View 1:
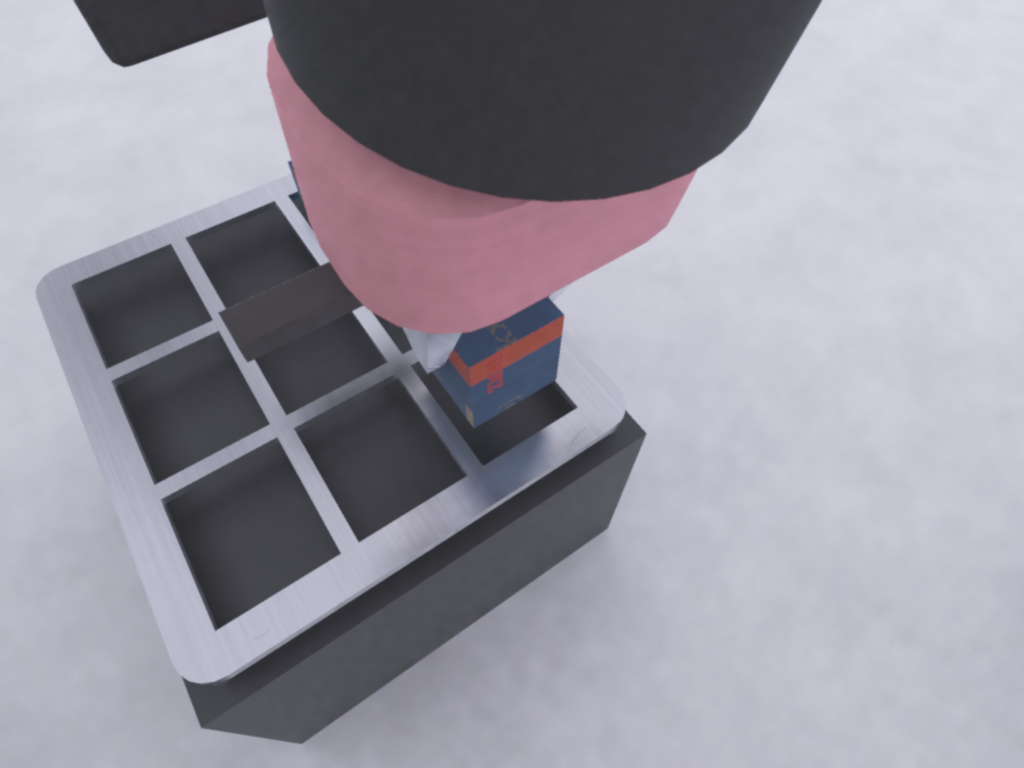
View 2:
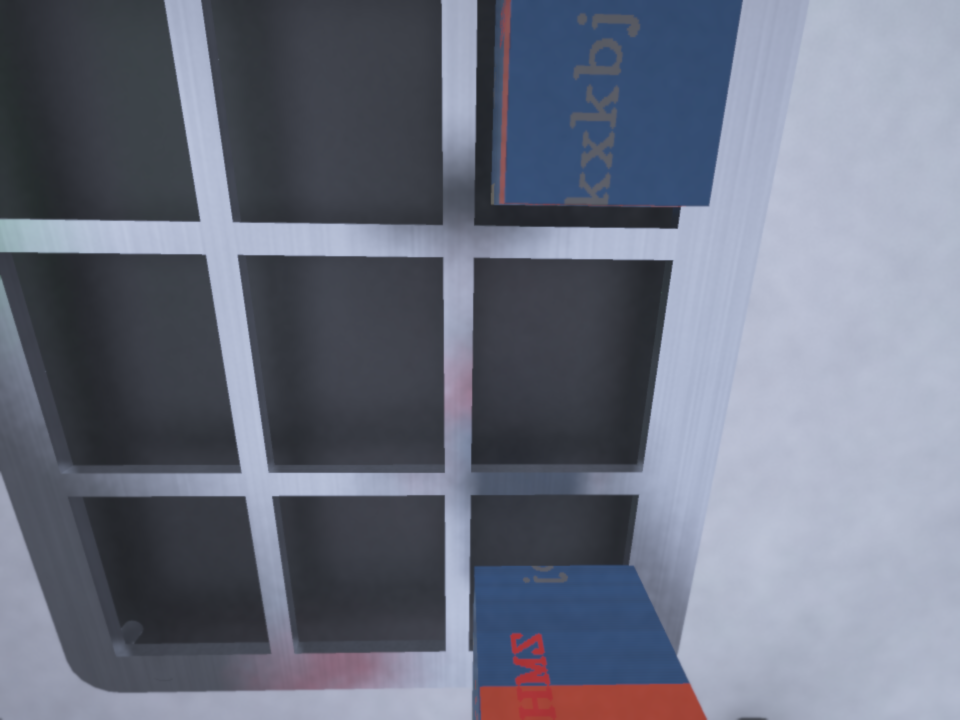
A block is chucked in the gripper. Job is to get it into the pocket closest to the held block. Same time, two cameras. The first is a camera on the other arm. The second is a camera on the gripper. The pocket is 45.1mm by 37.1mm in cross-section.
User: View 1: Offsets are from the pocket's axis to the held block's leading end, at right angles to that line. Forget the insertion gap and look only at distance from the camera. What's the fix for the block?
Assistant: Move it away from the camera.
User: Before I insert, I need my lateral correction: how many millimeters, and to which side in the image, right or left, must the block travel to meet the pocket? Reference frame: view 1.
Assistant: 3.2 mm, right
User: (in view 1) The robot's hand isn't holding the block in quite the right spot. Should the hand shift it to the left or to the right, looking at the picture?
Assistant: It should shift it to the right.
